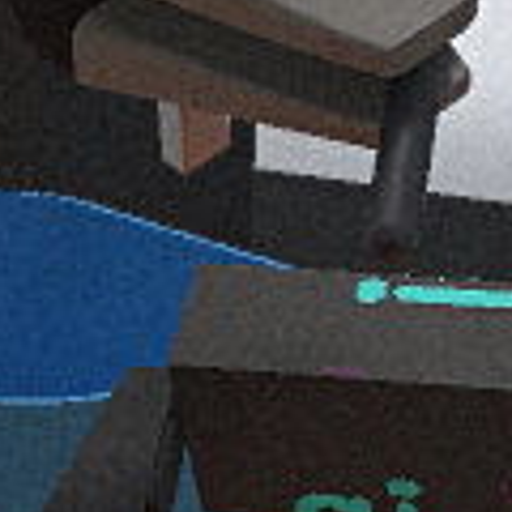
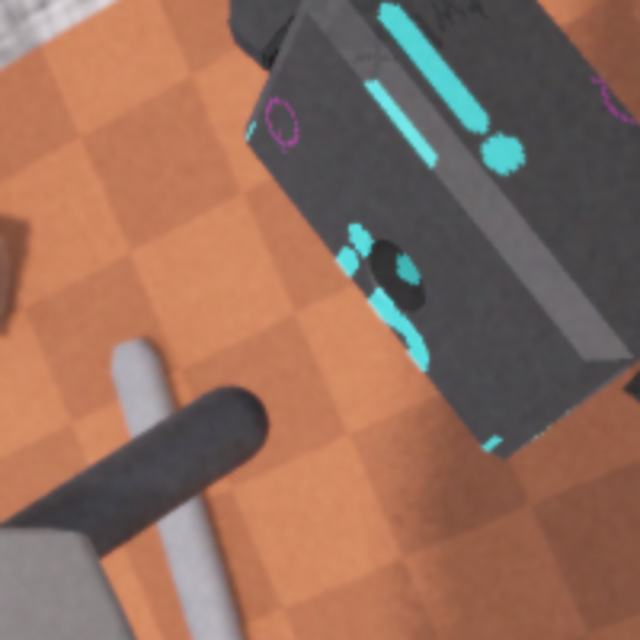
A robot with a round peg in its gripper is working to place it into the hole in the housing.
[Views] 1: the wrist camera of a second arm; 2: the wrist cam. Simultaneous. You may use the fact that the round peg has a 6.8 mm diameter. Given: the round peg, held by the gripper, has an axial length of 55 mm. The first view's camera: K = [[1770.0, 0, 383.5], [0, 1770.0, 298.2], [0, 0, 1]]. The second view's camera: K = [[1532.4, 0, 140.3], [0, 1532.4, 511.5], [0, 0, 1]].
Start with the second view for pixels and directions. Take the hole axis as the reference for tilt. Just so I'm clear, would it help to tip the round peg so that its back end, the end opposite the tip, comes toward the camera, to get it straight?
No

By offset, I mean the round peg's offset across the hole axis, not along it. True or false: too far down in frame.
True
